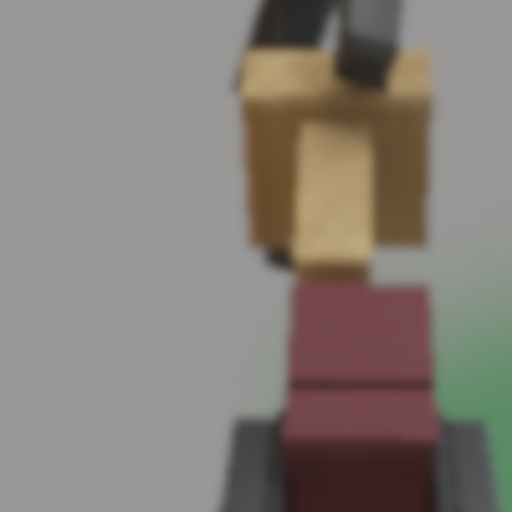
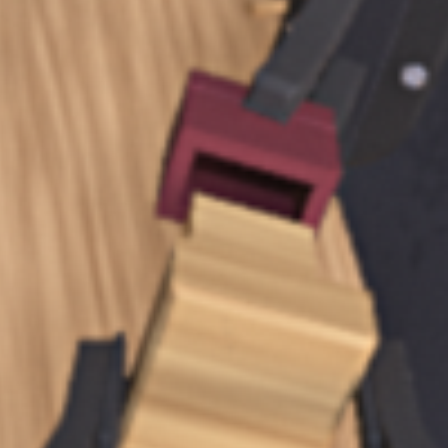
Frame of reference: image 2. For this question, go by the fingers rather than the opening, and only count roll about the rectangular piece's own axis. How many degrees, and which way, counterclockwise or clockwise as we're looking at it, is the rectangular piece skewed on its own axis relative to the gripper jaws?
18 degrees clockwise

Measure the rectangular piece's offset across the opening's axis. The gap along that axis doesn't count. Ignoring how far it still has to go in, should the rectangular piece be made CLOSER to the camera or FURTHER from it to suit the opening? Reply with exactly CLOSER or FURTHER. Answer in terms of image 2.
CLOSER
